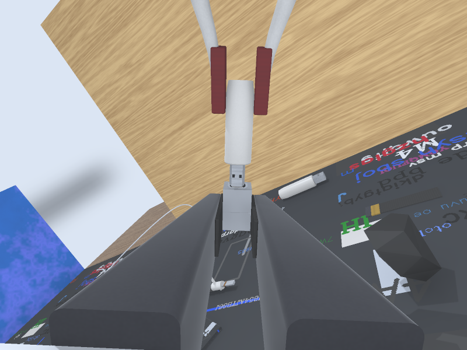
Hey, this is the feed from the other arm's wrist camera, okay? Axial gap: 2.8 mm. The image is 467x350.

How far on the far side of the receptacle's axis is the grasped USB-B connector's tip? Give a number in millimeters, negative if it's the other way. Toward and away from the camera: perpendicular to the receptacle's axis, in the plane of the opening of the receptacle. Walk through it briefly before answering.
Tip at [236, 184], receptacle at [237, 185]
Gap along the axis ≈ 2.8 mm
Pushed straight in, it lands at [236, 189]
Its miss has a component of 4.0 px toward the camera
Scale that way ≈ 0.56 px/mm
Offset = 4.0 / 0.56 = 7.1 mm
Final answer: -7.1
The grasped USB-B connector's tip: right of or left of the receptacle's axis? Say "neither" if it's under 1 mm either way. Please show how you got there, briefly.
Tip at [236, 184], receptacle at [237, 185]
Gap along the axis ≈ 2.8 mm
Pushed straight in, it lands at [236, 189]
Its miss has a component of 0.8 px left
Scale that way ≈ 1.83 px/mm
Offset = 0.8 / 1.83 = 0.4 mm
Final answer: neither
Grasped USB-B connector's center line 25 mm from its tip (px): [238, 137]
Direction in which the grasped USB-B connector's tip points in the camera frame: [-0.03, 0.96, 0.26]
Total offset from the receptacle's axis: 7.1 mm
